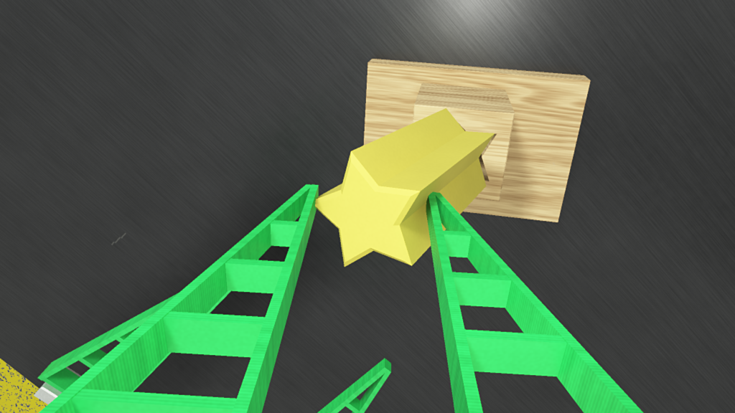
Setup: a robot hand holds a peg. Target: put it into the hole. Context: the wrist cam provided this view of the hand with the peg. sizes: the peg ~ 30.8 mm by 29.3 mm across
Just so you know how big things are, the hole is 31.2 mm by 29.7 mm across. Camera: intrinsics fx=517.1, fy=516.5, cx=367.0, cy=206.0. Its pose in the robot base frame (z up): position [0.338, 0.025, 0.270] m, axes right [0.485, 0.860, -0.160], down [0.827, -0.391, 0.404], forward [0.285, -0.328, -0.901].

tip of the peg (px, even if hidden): (455, 152)
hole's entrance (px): (458, 154)
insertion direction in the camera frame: [0.16, -0.40, 0.90]
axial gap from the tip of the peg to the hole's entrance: 13.5 mm
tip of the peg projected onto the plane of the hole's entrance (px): (455, 141)
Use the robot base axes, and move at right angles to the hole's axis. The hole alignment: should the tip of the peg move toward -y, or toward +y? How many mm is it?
-y, 1.3 mm
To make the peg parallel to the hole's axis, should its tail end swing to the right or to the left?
right
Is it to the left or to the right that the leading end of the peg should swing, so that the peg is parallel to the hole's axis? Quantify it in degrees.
left, 17 deg
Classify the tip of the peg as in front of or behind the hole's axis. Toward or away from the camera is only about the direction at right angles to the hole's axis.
in front
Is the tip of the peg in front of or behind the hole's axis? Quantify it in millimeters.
in front, 5.1 mm
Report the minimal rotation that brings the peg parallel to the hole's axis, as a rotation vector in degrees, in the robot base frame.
[-13, 12, 0]
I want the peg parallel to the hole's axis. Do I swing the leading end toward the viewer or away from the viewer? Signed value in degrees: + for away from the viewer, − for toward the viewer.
-5
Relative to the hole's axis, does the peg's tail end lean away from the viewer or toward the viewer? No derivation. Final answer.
toward
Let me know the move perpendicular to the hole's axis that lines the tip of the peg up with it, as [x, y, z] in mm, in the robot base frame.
[5.1, -1.3, 0.0]
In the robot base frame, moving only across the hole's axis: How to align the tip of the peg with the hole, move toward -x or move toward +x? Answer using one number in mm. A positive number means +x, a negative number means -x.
5.1
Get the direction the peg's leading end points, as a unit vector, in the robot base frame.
[0.20, 0.23, -0.95]
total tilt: 18 deg
